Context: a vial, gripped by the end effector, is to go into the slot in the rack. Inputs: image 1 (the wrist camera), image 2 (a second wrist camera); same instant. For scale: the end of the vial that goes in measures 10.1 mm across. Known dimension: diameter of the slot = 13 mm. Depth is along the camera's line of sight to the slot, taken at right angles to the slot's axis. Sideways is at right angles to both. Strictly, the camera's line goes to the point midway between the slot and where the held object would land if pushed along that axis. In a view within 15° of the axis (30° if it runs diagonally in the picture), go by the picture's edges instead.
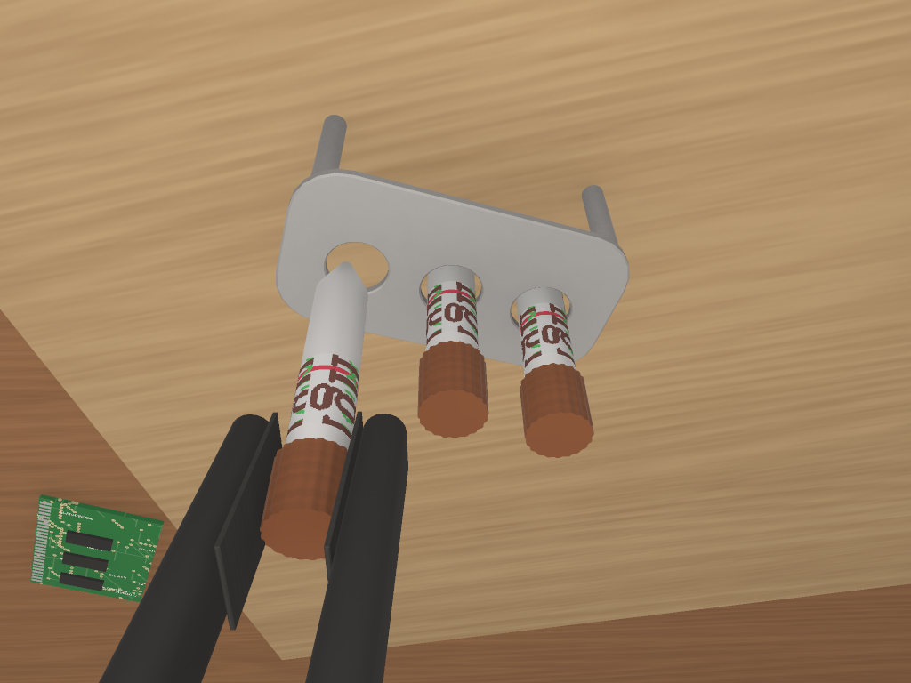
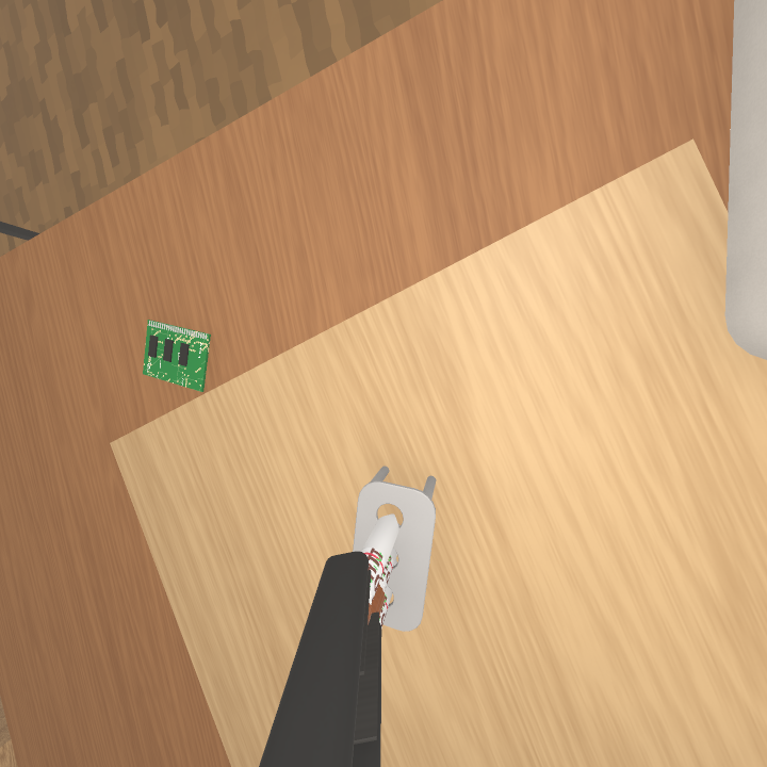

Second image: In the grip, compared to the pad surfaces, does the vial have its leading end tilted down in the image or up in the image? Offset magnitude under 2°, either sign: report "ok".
ok
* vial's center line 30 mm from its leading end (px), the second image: [372, 559]
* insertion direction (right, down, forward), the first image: [-0.01, -0.68, 0.74]
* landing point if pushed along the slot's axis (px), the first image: [347, 258]
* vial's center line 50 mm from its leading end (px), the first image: [316, 460]
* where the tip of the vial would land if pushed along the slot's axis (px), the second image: [394, 513]
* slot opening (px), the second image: [389, 517]
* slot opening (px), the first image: [356, 269]
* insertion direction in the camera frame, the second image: [0.27, -0.08, 0.96]
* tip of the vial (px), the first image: [346, 266]
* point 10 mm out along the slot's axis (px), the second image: [383, 529]
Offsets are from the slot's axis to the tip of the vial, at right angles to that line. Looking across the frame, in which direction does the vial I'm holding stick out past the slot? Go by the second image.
To the right.
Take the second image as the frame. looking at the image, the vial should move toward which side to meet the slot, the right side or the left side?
the left side
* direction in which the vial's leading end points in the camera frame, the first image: [-0.01, -0.68, 0.74]
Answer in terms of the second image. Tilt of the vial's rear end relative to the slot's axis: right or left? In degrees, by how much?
0°
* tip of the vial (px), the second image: [392, 516]
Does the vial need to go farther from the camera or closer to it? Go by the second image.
Farther from the camera, by 3 mm.
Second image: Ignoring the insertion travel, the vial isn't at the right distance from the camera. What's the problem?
It's too close to the camera.
